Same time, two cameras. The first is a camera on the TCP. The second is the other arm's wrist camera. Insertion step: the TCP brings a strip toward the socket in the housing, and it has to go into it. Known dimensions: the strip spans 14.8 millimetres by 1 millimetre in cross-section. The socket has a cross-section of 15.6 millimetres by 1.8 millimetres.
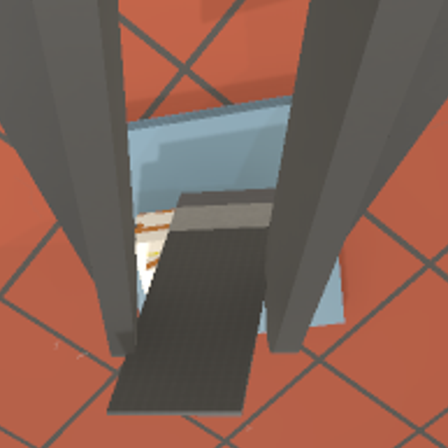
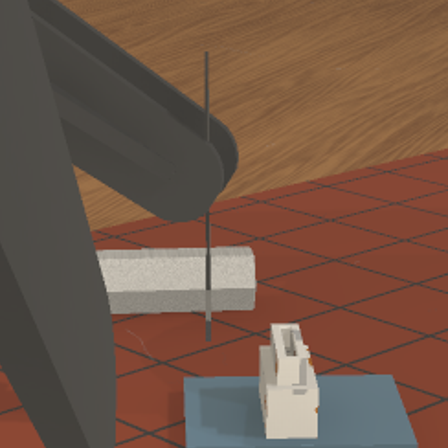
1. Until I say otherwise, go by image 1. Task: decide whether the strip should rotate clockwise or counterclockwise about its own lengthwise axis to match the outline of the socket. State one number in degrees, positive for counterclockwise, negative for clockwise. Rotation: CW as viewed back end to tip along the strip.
2
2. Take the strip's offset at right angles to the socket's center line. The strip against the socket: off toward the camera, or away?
toward the camera
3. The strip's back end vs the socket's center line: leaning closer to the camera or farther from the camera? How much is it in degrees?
1° farther
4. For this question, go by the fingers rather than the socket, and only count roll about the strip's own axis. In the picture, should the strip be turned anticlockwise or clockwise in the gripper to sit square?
clockwise
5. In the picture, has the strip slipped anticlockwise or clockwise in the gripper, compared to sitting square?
anticlockwise
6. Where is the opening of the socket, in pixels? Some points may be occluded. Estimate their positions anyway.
[209, 276]
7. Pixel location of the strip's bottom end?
[232, 193]
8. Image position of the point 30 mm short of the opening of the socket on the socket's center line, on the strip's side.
[205, 403]
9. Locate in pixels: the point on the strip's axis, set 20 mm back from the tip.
[211, 272]
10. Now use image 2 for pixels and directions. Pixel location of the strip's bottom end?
[208, 322]
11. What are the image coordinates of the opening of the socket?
[288, 340]
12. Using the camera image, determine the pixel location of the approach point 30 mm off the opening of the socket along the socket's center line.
[290, 173]
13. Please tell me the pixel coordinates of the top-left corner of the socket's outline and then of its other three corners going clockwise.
[280, 326], [290, 326], [296, 355], [286, 355]
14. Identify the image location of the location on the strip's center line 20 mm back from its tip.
[207, 218]
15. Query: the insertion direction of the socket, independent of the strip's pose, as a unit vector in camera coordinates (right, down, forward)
[-0.01, 0.89, 0.46]
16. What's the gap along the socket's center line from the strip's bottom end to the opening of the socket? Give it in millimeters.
2 mm
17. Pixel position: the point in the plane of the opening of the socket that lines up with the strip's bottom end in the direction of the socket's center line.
[208, 331]
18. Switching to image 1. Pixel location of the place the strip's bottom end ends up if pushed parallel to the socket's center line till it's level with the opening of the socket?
[232, 187]
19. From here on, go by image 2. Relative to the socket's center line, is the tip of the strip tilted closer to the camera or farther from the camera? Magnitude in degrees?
8° farther
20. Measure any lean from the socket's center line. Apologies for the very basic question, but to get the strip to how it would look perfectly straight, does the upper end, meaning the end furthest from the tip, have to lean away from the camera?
Yes
